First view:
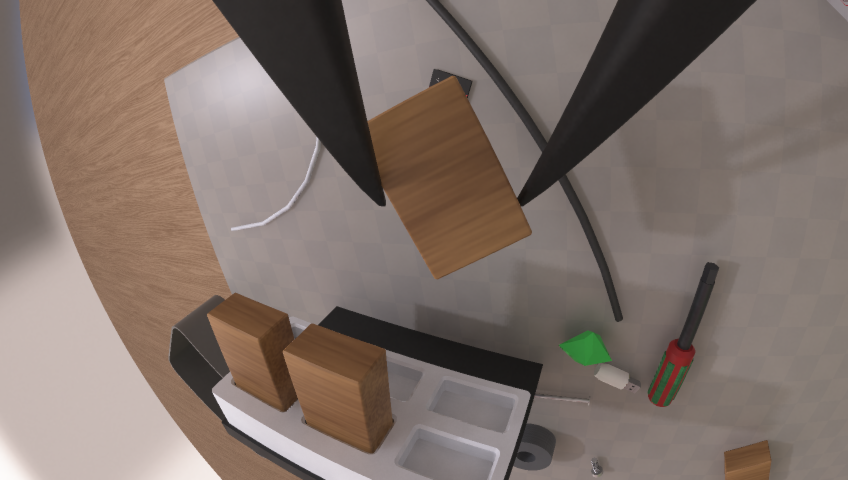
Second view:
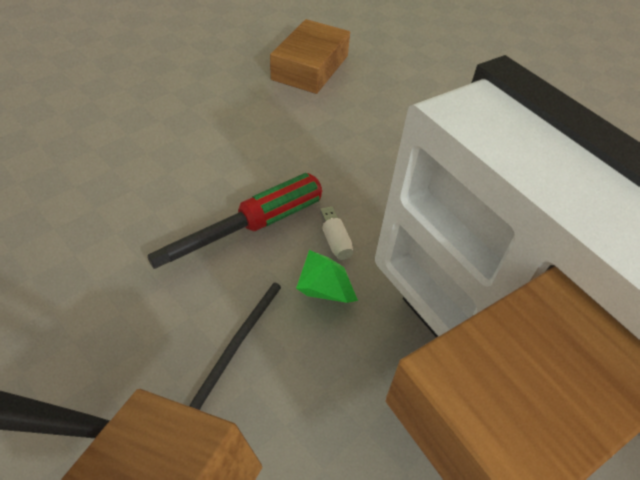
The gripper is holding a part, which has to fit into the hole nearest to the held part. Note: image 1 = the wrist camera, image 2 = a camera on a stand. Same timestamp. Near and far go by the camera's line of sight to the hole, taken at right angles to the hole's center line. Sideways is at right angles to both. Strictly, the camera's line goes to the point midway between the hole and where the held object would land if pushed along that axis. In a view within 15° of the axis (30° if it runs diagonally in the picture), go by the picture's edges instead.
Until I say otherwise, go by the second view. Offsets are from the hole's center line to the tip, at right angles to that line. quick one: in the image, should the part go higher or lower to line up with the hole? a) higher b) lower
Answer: a
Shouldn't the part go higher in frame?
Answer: Yes
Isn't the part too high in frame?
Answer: No
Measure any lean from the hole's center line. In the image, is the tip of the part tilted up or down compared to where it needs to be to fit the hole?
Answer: up
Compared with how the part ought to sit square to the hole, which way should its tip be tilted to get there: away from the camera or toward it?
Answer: Toward it
